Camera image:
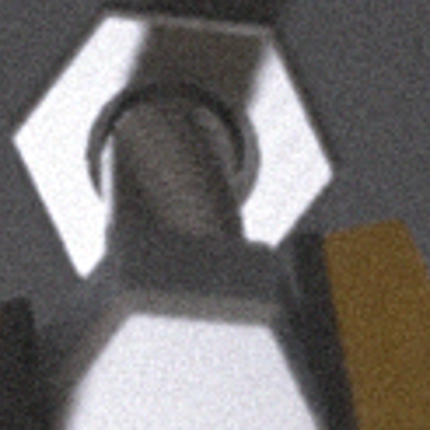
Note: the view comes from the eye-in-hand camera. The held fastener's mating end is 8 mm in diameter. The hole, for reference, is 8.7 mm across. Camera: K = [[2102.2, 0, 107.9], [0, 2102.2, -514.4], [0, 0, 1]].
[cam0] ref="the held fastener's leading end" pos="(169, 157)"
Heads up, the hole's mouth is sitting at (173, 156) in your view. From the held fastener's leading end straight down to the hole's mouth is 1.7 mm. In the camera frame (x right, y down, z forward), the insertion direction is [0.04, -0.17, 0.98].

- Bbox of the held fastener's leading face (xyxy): [104, 95, 234, 218]
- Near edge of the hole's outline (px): (175, 88)
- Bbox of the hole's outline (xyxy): [100, 88, 245, 223]
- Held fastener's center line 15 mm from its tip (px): (178, 286)
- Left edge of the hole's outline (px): (100, 153)
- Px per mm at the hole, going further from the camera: 15.5
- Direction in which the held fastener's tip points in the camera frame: [0.00, -0.13, 0.99]
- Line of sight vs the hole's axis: 27°
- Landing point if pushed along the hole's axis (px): (170, 143)

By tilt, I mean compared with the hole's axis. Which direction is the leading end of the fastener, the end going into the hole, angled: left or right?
left

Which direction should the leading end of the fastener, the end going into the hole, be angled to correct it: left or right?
right

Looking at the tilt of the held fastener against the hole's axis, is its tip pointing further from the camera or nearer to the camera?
Further

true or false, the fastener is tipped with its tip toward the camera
false

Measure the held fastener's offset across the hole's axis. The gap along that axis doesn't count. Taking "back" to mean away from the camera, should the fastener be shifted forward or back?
back

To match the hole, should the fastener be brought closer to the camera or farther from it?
Farther
